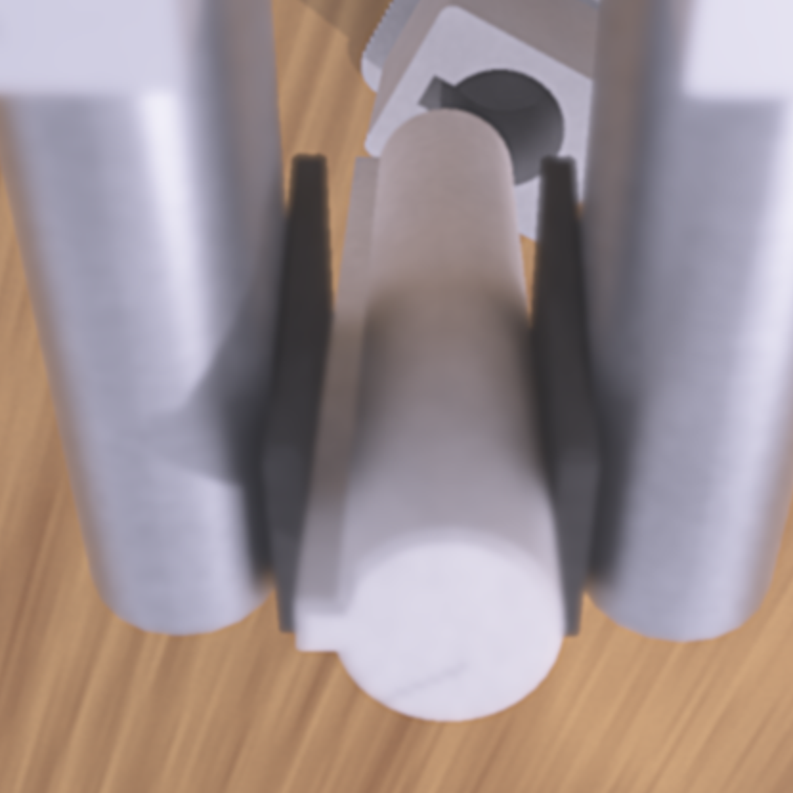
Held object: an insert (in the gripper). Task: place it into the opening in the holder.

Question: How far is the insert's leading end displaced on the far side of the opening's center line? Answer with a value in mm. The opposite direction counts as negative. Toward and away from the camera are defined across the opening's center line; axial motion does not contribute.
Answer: -0.4

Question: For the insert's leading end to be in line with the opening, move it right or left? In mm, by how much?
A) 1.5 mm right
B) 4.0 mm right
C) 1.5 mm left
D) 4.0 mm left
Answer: B

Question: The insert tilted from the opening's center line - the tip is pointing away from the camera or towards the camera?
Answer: away

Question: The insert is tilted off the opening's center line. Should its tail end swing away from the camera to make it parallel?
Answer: yes

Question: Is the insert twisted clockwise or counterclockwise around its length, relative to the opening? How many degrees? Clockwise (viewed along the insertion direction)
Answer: counterclockwise, 29°

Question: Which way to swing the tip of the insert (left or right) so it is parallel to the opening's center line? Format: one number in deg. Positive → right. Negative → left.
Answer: +3

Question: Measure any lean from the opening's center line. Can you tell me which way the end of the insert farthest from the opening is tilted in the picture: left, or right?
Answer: Right
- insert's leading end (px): (444, 171)
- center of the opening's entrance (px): (499, 129)
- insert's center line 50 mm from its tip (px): (446, 488)
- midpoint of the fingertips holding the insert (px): (430, 476)
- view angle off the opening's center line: 24°
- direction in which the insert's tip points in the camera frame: [0.02, -0.43, 0.90]
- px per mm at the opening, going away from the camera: 11.1
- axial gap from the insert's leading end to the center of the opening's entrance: 9.8 mm
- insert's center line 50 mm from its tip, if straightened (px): (388, 578)
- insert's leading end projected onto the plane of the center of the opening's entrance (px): (451, 119)
